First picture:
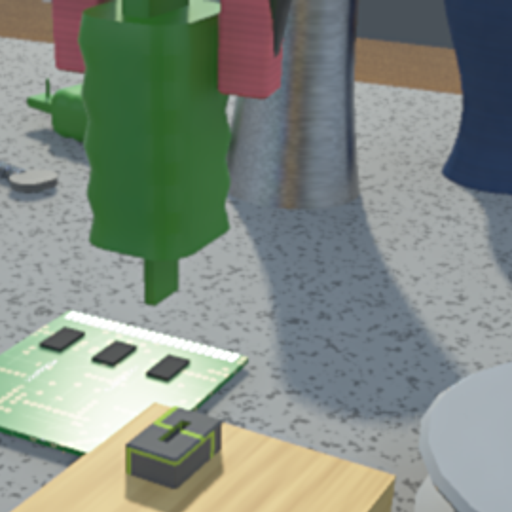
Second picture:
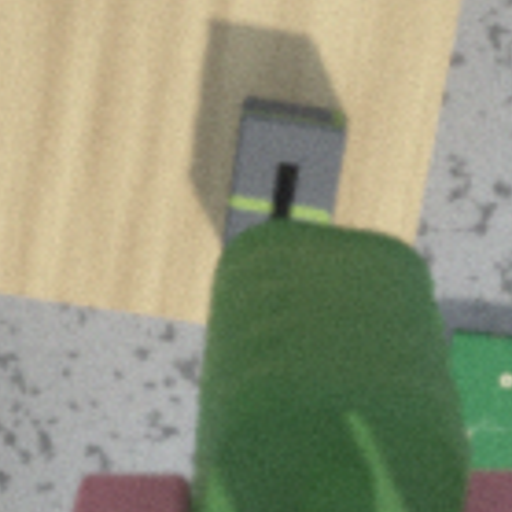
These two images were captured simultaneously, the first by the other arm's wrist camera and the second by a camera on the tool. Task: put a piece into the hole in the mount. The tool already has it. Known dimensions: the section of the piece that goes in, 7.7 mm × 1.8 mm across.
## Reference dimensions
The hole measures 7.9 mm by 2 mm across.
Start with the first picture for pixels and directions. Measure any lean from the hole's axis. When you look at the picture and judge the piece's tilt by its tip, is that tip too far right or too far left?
The tip is too far right.
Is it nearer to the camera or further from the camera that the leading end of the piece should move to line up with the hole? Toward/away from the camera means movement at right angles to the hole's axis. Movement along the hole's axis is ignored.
Nearer
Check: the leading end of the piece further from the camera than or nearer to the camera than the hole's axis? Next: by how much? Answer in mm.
1.5 mm further
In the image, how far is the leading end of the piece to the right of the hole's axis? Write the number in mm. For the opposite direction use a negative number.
-2.4
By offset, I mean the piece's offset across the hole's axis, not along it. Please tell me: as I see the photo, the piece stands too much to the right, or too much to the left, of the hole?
Too much to the left
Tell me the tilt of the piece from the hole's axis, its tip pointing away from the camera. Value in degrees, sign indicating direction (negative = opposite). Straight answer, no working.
0
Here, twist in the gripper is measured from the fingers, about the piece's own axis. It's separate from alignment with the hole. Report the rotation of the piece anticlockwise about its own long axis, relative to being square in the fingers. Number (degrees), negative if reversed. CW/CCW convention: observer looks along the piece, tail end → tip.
-8
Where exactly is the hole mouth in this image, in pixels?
(174, 431)
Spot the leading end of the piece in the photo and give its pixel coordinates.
(162, 297)
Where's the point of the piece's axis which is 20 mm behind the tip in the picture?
(159, 171)
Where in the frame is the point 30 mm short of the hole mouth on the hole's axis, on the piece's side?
(178, 260)
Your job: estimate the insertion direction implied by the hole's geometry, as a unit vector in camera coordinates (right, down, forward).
[-0.07, 0.85, 0.52]
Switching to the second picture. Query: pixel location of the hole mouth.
(282, 203)
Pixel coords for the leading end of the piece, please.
(311, 302)
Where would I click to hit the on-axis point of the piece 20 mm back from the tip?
(318, 401)
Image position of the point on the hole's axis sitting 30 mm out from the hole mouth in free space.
(276, 328)
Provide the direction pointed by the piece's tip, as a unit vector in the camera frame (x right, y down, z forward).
[-0.04, -0.48, 0.87]
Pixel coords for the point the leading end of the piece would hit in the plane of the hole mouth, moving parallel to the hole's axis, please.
(312, 208)
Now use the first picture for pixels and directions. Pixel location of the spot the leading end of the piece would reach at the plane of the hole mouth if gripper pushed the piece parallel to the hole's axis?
(160, 426)
